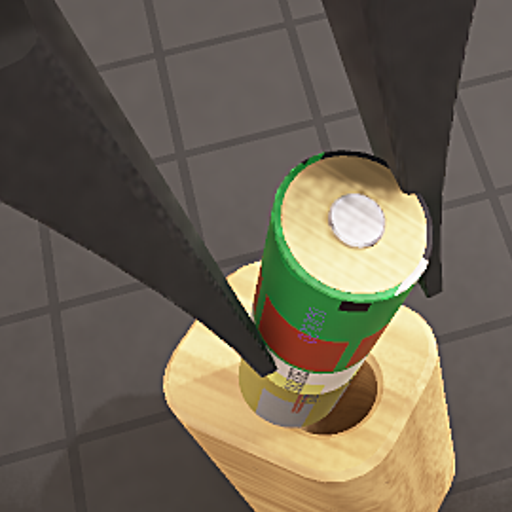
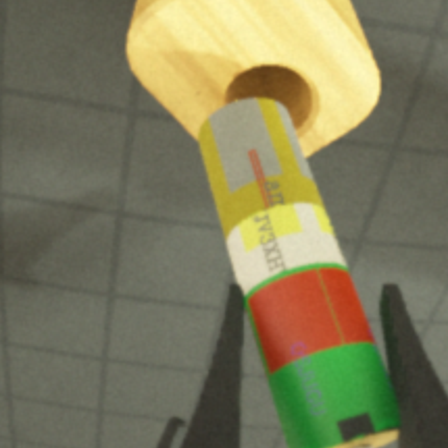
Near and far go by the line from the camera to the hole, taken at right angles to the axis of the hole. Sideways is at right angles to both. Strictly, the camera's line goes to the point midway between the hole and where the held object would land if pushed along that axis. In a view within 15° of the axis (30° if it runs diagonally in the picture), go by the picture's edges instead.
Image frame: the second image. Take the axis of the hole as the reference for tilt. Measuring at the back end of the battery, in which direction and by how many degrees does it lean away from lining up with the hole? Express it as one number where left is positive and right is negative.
-11°
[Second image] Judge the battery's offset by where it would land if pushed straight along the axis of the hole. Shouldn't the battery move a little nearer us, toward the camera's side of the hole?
No
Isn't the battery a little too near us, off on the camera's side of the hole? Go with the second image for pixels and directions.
Yes
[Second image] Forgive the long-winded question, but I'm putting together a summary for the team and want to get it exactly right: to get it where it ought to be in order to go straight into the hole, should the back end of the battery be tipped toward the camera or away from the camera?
Toward
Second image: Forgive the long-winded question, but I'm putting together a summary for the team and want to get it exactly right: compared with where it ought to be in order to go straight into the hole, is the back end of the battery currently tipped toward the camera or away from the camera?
Away
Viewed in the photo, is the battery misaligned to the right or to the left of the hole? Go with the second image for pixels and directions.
Left
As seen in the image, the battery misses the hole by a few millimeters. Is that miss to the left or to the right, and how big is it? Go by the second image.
To the left, 5.4 mm
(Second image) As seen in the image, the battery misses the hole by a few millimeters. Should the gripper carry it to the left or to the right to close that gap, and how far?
To the right, 5.4 mm
